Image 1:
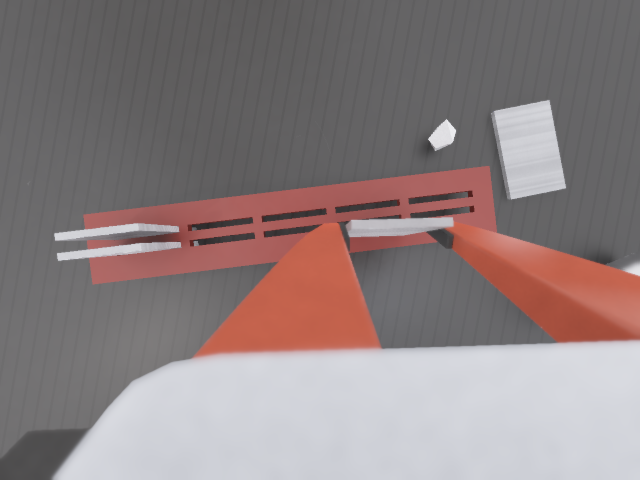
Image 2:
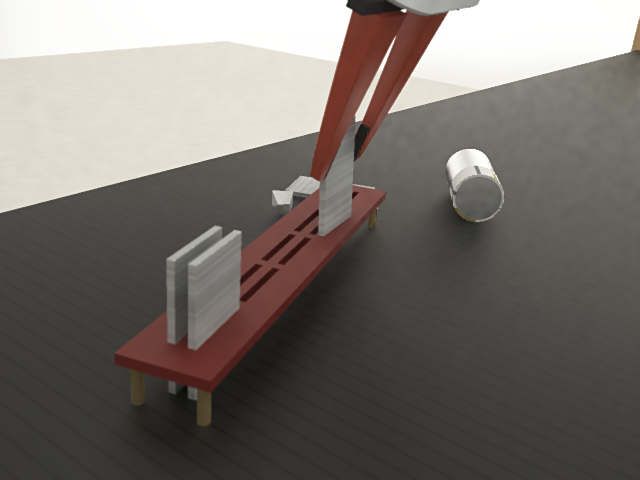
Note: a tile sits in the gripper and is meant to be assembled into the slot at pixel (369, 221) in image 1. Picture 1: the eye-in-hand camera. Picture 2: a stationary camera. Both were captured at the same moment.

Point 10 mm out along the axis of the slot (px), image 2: (325, 205)
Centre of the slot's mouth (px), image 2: (323, 223)
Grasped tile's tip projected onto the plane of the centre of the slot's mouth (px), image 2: (335, 225)
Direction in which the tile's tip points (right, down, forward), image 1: [-0.01, 0.04, 1.00]

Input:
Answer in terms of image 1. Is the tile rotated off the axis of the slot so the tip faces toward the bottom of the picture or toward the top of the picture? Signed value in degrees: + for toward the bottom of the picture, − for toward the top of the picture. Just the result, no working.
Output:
+2.9
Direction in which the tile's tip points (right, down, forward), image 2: [-0.03, 0.93, 0.37]
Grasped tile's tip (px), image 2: (335, 225)

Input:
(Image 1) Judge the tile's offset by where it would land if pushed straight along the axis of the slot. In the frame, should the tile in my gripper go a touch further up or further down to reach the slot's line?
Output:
up

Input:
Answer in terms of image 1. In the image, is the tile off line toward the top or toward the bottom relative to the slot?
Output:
Toward the bottom
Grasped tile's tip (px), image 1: (370, 233)
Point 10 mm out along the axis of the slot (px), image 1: (373, 220)
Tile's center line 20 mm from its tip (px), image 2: (336, 189)
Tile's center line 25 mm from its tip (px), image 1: (381, 230)

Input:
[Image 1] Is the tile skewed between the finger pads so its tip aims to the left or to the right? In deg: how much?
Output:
0.1° left
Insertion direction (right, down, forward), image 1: [-0.01, -0.01, 1.00]
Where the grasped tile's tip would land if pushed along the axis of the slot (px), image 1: (370, 233)

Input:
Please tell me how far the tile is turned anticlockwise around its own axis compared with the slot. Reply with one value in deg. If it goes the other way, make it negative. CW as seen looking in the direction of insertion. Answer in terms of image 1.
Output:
-5.3

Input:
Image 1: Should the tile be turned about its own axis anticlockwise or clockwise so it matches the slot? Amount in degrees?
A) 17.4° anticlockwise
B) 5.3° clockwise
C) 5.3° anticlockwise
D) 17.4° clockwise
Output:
C

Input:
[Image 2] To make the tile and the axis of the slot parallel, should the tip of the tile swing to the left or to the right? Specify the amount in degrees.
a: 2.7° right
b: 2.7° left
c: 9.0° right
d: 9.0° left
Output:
b

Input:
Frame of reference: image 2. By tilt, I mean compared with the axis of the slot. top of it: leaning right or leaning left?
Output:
left
